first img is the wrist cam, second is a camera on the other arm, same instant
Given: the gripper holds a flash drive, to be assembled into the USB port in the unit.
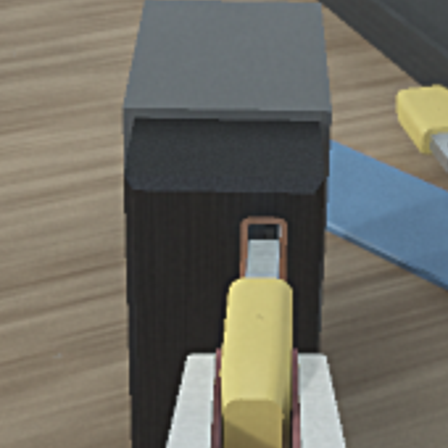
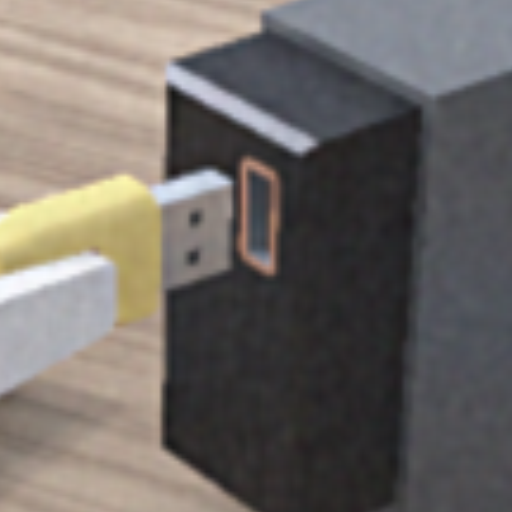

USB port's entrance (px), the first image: (263, 257)
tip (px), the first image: (264, 274)
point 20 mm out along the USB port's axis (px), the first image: (263, 347)
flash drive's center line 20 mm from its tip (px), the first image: (258, 367)
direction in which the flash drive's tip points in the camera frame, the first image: [0.04, -0.40, 0.91]
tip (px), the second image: (221, 219)
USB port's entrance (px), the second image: (258, 216)
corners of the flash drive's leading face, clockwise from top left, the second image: (211, 168), (233, 181), (231, 269), (209, 255)
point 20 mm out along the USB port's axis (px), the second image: (130, 263)
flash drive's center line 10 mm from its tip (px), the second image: (154, 240)
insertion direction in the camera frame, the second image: [0.82, -0.33, 0.47]
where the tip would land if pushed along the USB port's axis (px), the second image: (259, 205)
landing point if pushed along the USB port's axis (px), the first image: (264, 248)
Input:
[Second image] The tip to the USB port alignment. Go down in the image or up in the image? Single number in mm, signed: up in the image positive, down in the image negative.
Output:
-1
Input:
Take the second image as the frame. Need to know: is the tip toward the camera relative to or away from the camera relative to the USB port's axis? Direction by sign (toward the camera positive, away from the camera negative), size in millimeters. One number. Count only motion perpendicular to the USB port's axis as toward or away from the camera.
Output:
+1
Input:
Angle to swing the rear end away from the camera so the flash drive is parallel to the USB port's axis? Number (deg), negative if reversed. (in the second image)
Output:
-1
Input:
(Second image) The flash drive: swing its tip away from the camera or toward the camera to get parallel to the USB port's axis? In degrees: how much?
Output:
1° away
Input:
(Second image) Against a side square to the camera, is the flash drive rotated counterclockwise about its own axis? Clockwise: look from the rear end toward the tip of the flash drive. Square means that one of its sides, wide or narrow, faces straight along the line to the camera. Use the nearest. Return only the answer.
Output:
no
